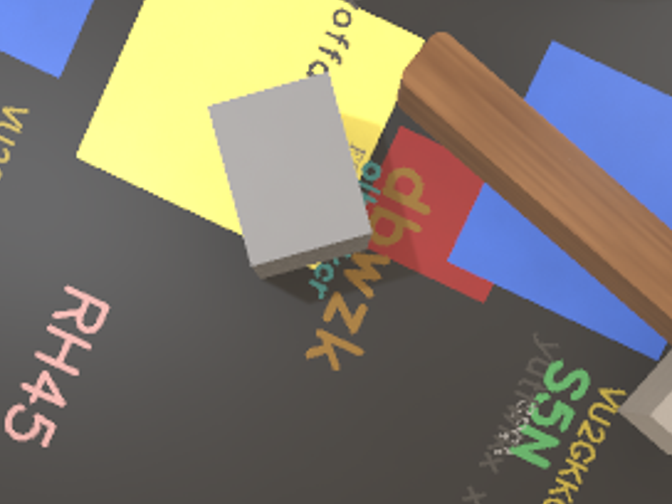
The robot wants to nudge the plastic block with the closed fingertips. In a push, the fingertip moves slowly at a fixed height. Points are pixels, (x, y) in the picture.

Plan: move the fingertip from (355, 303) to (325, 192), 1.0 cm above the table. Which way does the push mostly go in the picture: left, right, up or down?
up

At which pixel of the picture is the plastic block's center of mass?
(292, 182)

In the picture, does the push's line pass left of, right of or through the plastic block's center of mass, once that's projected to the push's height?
Right of it

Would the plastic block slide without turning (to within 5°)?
No.
